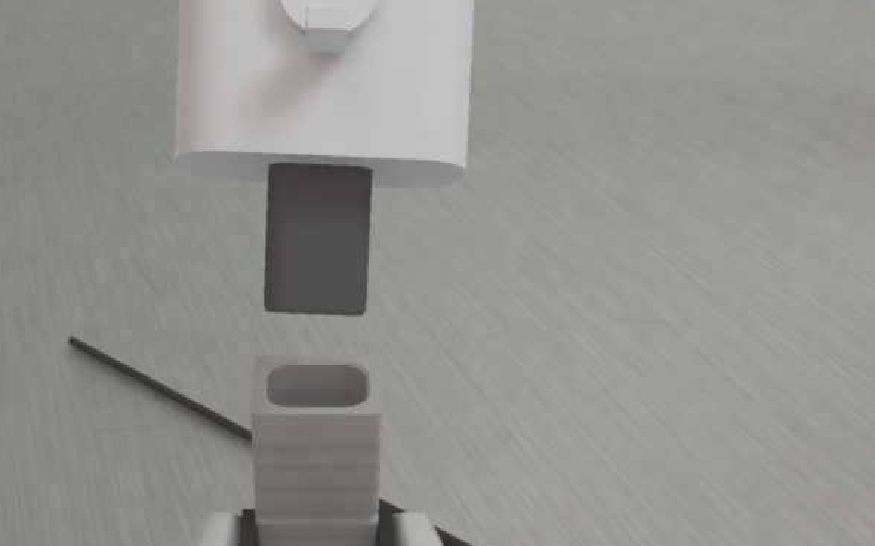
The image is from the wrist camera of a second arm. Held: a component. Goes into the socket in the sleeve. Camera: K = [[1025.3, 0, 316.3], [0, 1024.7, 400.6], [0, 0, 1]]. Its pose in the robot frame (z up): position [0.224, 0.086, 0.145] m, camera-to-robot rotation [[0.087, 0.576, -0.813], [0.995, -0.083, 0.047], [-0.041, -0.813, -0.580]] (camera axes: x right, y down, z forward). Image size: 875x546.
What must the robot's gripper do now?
Swing the component's back end 2° left and 33° to the near side, pivoting on its tip. Shift the component 9.9 mm to the far side. Then slide it straight in.

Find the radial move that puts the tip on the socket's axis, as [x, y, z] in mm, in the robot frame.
[-9.8, 1.1, 0.0]

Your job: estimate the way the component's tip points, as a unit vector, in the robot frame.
[0.54, -0.12, -0.84]

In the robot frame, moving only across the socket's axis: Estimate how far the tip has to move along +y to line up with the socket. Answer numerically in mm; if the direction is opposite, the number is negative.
1.1
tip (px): (314, 312)
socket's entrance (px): (316, 383)
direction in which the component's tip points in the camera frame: [-0.04, 1.00, 0.04]
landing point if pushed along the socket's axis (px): (314, 433)
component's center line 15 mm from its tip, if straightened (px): (314, 174)
